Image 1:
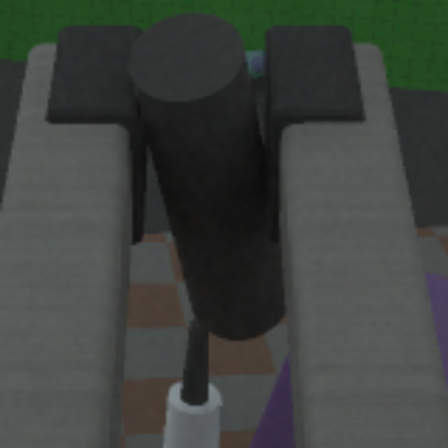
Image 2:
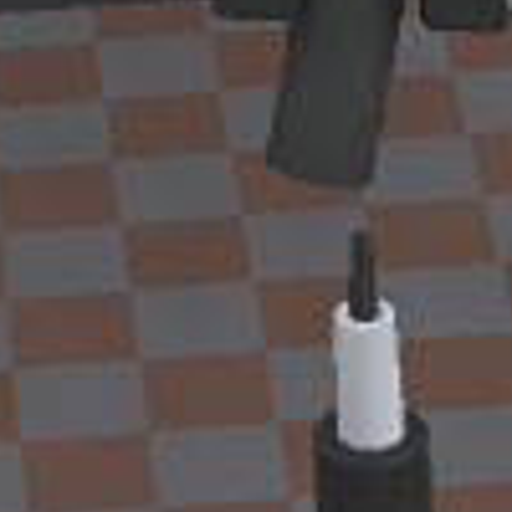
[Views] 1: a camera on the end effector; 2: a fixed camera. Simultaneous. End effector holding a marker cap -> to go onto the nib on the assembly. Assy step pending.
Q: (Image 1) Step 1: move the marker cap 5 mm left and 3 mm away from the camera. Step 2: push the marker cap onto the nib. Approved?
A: No. Swing the marker cap's top 10.5° right and 23.5° away from the camera, pivoting on its leading end. Then make that move, and push it straight on.

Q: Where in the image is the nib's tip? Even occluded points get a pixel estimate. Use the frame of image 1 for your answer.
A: [199, 323]

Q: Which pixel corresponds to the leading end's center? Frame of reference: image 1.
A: [240, 296]

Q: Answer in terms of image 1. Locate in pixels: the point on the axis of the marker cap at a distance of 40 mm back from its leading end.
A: [189, 72]

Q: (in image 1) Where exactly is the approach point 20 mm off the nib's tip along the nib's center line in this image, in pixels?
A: [209, 177]

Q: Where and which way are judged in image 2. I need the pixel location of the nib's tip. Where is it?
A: [360, 235]

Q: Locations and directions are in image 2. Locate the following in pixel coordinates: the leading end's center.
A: [317, 174]

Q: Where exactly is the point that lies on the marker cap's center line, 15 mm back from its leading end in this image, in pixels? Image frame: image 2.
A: [341, 44]

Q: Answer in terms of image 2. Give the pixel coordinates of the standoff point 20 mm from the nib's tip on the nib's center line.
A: [352, 81]

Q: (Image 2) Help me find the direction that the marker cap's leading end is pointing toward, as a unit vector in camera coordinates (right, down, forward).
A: [-0.18, 0.98, 0.01]

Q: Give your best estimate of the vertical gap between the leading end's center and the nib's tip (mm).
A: 6 mm

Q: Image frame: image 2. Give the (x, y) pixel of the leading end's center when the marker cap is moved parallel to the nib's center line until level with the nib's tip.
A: [320, 221]

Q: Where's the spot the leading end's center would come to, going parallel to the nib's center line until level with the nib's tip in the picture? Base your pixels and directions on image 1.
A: [237, 340]

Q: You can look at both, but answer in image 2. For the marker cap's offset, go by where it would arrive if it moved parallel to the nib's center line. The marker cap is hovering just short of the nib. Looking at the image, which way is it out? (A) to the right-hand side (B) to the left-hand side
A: B

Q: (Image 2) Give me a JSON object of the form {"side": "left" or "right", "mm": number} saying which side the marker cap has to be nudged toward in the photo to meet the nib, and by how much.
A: {"side": "right", "mm": 4}
